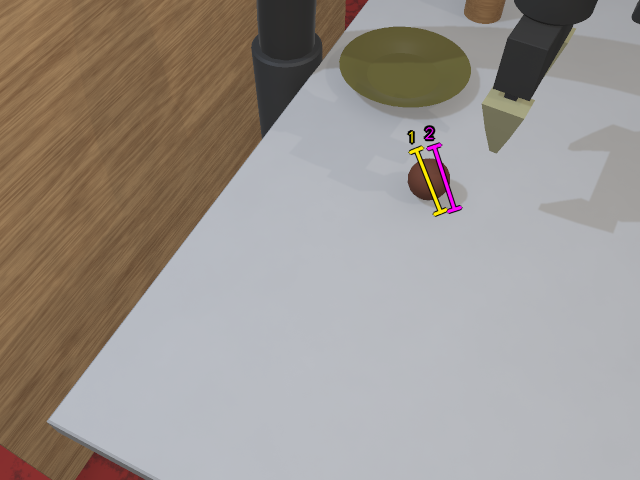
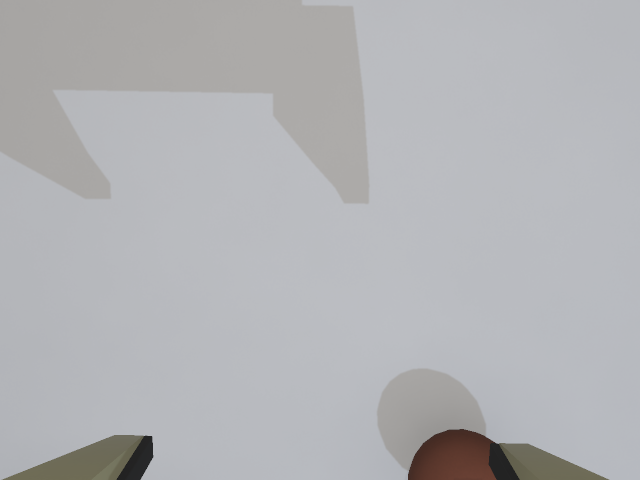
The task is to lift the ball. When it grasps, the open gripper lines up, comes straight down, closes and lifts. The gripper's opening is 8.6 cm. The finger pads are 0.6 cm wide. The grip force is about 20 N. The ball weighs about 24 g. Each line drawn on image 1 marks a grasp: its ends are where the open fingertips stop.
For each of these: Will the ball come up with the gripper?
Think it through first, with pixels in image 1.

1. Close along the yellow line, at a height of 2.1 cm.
Open fingertips: (416, 150) and (440, 211)
Way in: clear.
The fingers overlap it by 2.1 cm from their tips.
Width at the pads: 4.1 cm
Once gripped, the pads press on it head-on.
Weight: about 24 g
Center of mass: (428, 179), 0.1 cm horizontally from the middle of where it's gripped
The pads can hold that.
Answer: Yes
